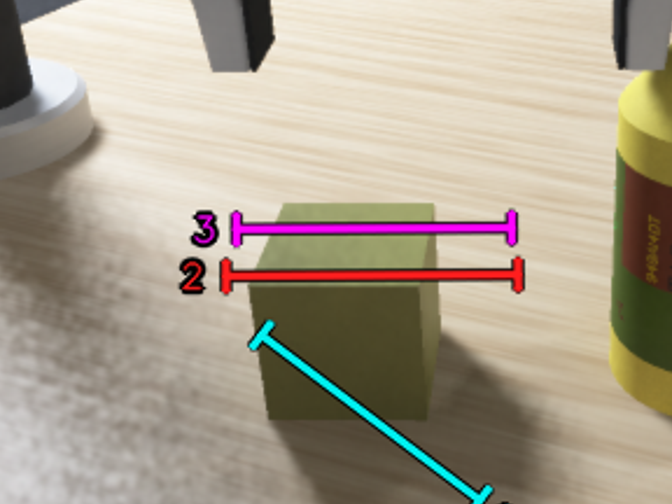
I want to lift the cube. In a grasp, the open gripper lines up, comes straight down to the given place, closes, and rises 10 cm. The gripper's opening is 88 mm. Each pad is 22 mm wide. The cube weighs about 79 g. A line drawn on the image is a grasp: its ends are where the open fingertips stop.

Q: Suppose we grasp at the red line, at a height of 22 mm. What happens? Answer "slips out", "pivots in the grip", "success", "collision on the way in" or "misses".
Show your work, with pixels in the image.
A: Open fingertips: (226, 276) and (518, 274)
Way in: clear.
The fingers overlap it by 23 mm from their tips.
Width at the pads: 44 mm
Once gripped, the pads press on it head-on.
Weight: about 79 g
Center of mass: (353, 308), 18 mm horizontally from the middle of where it's gripped
The pads can hold that.
Answer: success
